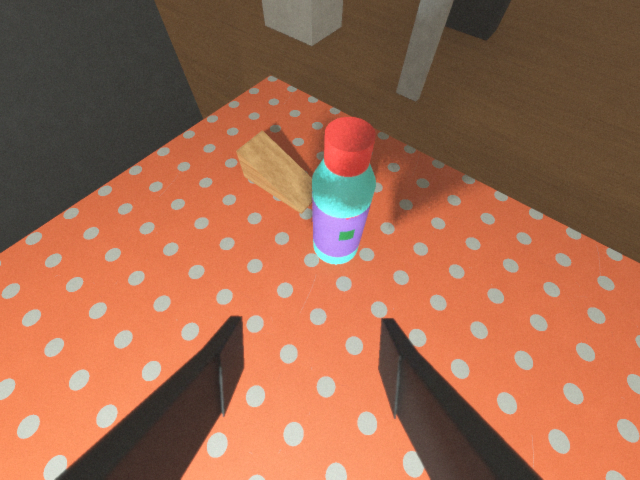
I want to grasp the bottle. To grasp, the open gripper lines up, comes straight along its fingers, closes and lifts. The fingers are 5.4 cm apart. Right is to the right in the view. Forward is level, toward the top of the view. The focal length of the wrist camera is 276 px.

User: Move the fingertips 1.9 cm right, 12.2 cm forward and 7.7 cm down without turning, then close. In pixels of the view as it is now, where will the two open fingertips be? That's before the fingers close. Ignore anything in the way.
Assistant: [305, 205] and [368, 206]

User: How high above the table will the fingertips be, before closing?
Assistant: 4.0 cm

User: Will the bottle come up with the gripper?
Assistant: Yes.

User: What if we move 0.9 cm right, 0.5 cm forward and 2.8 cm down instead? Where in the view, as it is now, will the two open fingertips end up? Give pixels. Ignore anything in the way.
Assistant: [276, 341] and [385, 342]

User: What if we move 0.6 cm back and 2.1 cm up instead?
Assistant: [226, 350] and [394, 353]

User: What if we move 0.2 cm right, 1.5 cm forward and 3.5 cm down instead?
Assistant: [266, 322] and [366, 323]

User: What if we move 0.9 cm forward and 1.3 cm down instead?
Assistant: [253, 326] and [371, 328]
